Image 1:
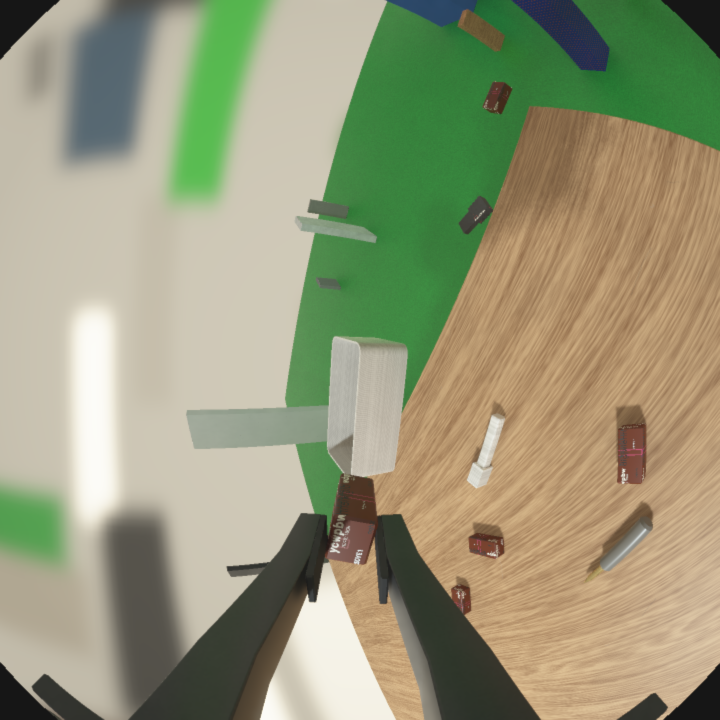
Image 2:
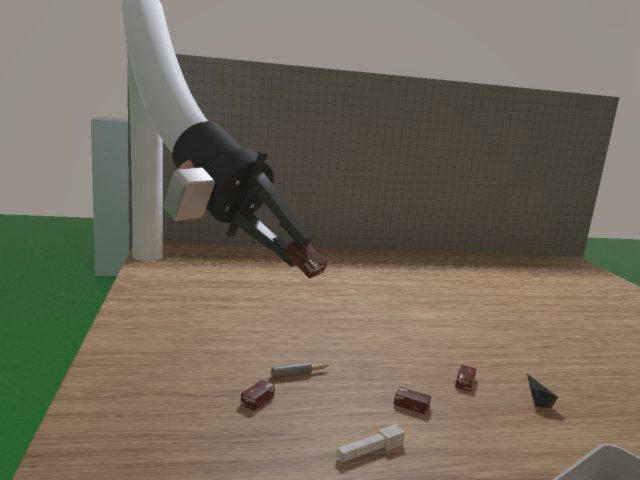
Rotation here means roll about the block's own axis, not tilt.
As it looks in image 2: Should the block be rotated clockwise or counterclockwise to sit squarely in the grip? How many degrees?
11.9° clockwise
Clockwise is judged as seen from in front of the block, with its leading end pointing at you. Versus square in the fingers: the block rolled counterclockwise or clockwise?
counterclockwise
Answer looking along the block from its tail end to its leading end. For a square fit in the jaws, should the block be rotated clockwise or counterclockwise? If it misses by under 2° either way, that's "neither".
counterclockwise
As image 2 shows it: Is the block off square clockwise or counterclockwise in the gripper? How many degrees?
11.9° counterclockwise
